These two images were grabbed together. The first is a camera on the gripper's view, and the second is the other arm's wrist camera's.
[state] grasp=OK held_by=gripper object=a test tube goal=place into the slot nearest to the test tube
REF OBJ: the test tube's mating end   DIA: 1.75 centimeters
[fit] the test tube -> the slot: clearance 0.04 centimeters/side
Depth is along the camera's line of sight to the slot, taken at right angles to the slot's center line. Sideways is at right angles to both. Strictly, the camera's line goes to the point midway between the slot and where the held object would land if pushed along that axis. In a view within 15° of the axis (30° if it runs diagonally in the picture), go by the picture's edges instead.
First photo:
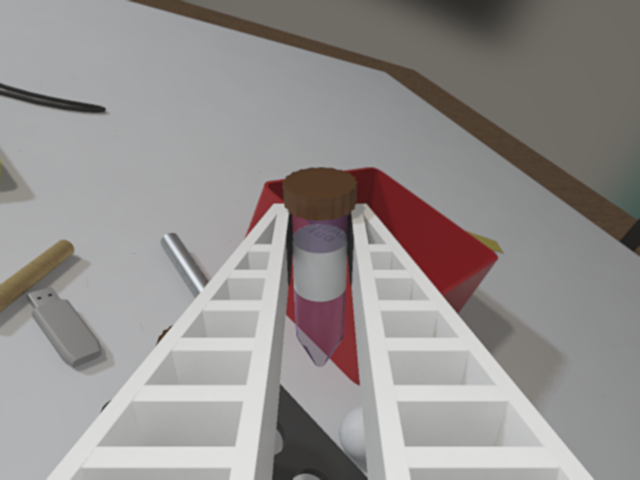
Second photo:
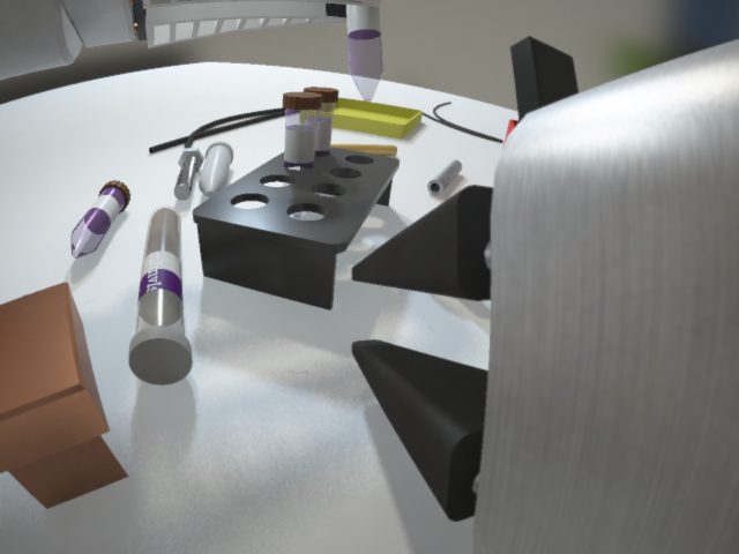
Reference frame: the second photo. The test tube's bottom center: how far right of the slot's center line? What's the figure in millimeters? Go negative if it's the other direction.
7.7

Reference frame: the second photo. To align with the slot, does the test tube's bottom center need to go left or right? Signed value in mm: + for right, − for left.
-7.7

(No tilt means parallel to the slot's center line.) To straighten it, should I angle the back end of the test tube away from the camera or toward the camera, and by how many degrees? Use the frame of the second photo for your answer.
Toward the camera, 20 degrees

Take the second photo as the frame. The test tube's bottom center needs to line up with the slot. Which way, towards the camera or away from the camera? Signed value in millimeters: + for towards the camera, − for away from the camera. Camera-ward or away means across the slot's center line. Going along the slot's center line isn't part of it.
-4.4

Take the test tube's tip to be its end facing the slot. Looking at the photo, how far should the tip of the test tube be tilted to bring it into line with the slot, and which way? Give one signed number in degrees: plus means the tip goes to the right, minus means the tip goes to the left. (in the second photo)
-9°

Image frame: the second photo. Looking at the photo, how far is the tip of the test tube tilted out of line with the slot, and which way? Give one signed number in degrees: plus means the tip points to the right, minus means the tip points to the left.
9°
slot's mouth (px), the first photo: [265, 434]
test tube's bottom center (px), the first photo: [319, 362]
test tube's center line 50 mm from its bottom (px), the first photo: [319, 253]
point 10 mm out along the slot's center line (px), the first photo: [272, 420]
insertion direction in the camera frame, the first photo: [-0.36, 0.78, 0.51]
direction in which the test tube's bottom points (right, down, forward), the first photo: [0.00, 0.85, 0.53]
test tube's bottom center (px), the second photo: [367, 100]
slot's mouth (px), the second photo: [345, 172]
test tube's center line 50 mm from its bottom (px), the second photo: [363, 14]
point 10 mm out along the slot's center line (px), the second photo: [347, 156]
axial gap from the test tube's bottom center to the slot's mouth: 43.6 mm
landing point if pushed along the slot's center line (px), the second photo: [359, 176]
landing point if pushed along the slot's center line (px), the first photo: [282, 428]
